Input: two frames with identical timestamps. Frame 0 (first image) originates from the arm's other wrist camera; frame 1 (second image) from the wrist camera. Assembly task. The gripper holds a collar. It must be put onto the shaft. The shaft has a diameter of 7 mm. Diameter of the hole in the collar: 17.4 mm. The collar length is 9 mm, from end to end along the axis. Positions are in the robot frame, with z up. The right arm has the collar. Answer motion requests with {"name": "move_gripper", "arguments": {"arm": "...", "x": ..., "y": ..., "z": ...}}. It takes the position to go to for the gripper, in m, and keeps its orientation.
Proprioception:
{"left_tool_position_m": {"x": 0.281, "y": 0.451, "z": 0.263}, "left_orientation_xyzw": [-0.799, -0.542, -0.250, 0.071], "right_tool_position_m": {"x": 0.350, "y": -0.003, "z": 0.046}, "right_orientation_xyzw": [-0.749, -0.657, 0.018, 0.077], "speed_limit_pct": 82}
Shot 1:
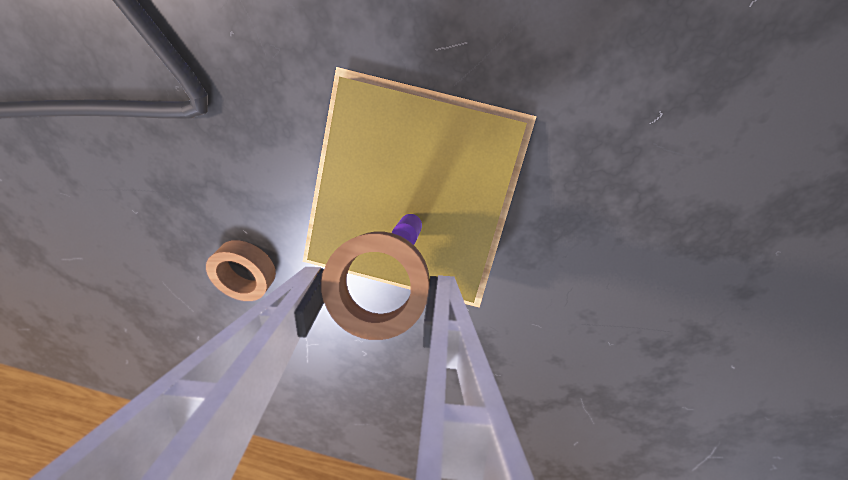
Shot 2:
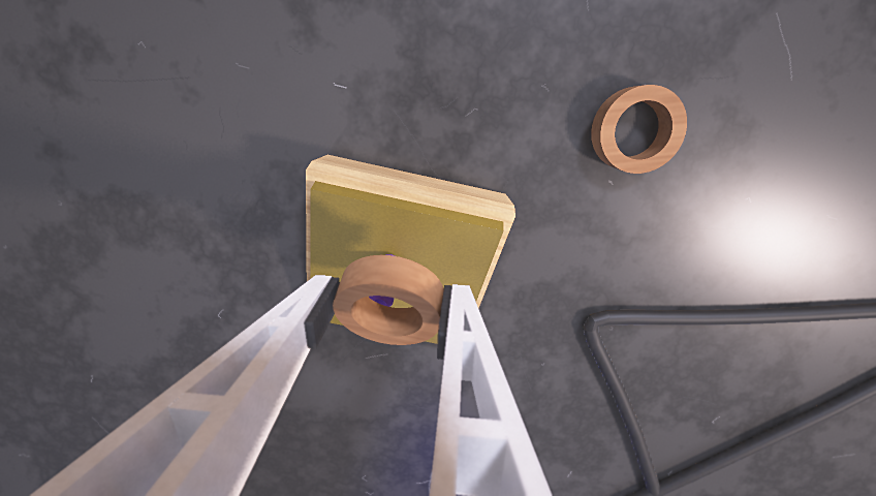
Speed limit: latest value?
82%
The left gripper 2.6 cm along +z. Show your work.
Now at {"x": 0.281, "y": 0.451, "z": 0.263}
Move by {"x": 0.000, "y": 0.000, "z": 0.026}
x: 0.281 + 0.000 = 0.281
y: 0.451 + 0.000 = 0.451
z: 0.263 + 0.026 = 0.289
Answer: {"name": "move_gripper", "arguments": {"arm": "left", "x": 0.281, "y": 0.451, "z": 0.289}}
